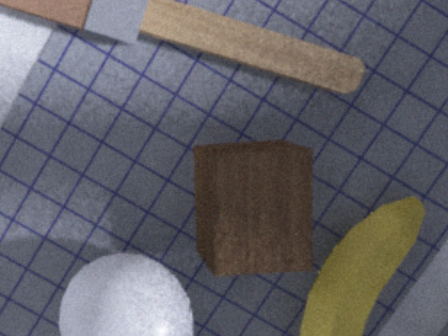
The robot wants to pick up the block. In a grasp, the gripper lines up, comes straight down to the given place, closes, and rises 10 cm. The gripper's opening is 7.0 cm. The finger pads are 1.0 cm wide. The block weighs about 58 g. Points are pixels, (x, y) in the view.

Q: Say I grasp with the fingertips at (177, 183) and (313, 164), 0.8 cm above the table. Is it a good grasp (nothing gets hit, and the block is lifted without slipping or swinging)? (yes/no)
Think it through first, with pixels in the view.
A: Way in: clear.
The fingers overlap it by 2.8 cm from their tips.
Width at the pads: 4.6 cm
Once gripped, the pads press on it about 5° from head-on.
Weight: about 58 g
Center of mass: (249, 204), 1.4 cm horizontally from the middle of where it's gripped
The pads can hold that.
Answer: yes
